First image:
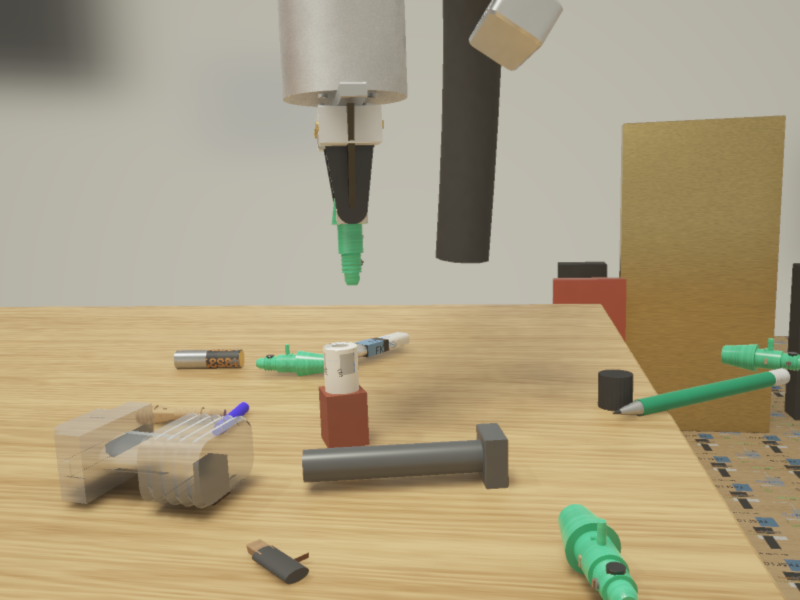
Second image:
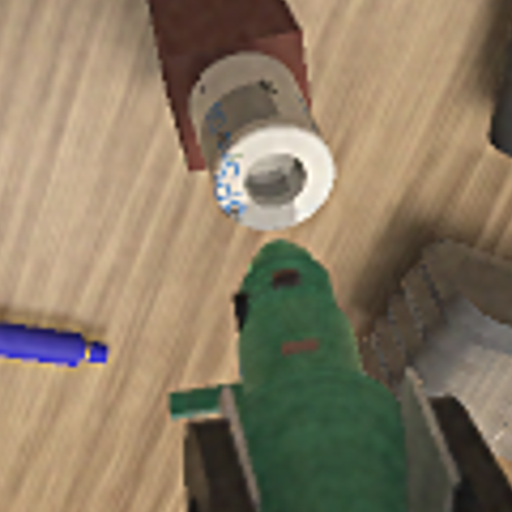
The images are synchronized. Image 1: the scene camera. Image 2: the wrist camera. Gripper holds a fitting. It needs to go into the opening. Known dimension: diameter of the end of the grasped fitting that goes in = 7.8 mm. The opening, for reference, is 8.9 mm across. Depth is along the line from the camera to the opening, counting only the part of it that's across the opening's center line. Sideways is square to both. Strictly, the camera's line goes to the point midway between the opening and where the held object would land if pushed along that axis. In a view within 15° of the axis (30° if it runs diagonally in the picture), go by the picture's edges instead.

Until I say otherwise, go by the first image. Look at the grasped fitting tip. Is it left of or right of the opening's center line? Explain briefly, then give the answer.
Tip at x=352, y=285, opening at x=340, y=345
Gap along the axis ≈ 29.4 mm
Pushed straight in, it lands at x=355, y=342
Its miss has a component of 15.0 px right
Scale that way ≈ 1.98 px/mm
Offset = 15.0 / 1.98 = 7.6 mm
Final answer: Right
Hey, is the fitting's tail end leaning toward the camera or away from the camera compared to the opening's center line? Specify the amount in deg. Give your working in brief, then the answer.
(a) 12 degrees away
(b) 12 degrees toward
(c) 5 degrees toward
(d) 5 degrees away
If it were straight, the fitting would be seen about 83° from end-on
It's seen about 88° from end-on
Its tail end leans 88 - 83 = 5° away from the camera, so its tip points toward the camera
Final answer: d
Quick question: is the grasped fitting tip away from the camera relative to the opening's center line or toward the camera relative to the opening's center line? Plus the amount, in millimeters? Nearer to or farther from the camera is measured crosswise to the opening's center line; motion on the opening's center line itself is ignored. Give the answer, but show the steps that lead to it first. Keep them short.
The first image: tip at x=352, y=285, opening at x=340, y=345
The second image: tip at x=279, y=258, opening at x=275, y=180
Let g be the gap along the axis, d the offset away from the first image's camera, and s the offset to the right in the first image
s ≈ 7.6 mm
In the first image it looks 30.1 mm out along the axis: 0.98 g + 0.21 d = 30.1
In the second image it looks -2.9 mm across the axis (right is positive): -0.91 d + 0.41 s = -2.9
Solving: g = 29.3 mm, d = 6.6 mm
Final answer: Away, 6.6 mm
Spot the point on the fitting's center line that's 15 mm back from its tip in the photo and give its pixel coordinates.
x=351, y=255
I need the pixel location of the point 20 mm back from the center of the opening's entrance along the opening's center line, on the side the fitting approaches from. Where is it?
x=338, y=306
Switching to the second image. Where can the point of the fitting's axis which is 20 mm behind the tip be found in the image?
x=300, y=368
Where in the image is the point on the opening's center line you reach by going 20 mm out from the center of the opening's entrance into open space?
x=308, y=263
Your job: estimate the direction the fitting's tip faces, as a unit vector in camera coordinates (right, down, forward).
[0.04, -0.55, 0.84]
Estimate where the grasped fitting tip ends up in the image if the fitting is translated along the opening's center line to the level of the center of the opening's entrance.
x=233, y=133
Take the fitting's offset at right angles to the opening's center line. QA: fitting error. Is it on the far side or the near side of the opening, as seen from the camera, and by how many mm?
Near side, 9.6 mm
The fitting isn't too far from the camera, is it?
No, it isn't.
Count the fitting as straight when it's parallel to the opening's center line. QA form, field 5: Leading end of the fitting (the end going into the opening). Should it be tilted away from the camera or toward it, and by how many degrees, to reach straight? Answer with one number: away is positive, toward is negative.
-2°
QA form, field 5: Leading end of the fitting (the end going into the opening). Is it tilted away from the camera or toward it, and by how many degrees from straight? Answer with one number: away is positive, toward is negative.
2°
